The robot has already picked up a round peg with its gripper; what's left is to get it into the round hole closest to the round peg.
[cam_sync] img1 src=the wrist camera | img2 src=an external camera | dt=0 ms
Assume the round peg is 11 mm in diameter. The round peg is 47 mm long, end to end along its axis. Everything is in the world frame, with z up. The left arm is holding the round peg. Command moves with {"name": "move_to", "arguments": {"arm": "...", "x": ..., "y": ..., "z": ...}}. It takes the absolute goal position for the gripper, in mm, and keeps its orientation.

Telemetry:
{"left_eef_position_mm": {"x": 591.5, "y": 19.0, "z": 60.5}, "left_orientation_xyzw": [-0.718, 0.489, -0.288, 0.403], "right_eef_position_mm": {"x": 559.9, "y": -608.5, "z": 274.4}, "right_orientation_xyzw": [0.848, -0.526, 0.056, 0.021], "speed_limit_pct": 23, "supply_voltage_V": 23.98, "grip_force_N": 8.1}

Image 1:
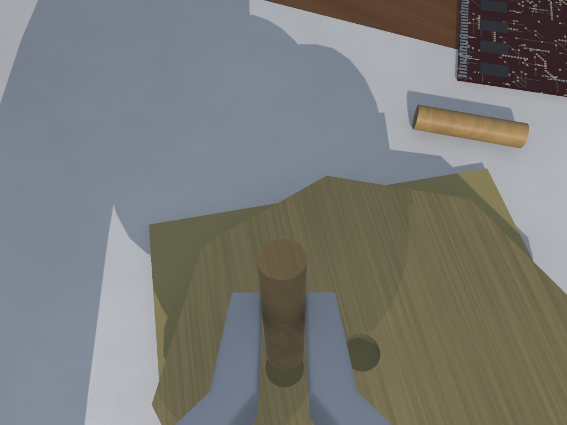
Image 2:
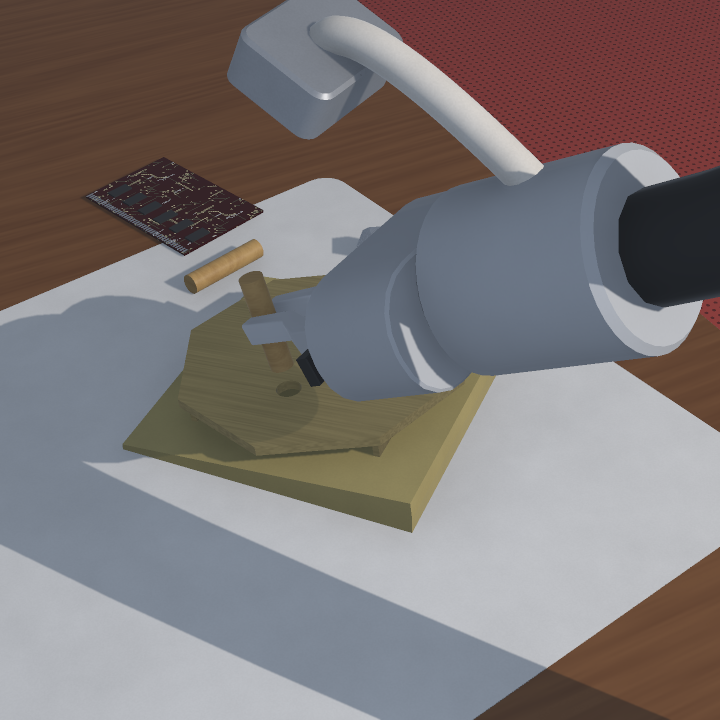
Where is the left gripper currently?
{"x": 591.5, "y": 19.0, "z": 60.5}
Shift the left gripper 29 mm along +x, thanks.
{"name": "move_to", "arguments": {"arm": "left", "x": 620.5, "y": 19.0, "z": 60.5}}
